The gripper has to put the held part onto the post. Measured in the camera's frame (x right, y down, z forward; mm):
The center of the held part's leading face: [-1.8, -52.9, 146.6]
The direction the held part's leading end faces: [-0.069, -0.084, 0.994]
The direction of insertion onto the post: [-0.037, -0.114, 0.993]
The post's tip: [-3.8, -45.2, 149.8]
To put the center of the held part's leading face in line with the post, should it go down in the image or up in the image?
down
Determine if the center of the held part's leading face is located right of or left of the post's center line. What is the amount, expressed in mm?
right, 1.9 mm
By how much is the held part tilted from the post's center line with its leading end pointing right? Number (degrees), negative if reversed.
-2
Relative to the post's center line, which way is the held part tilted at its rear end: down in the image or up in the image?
up
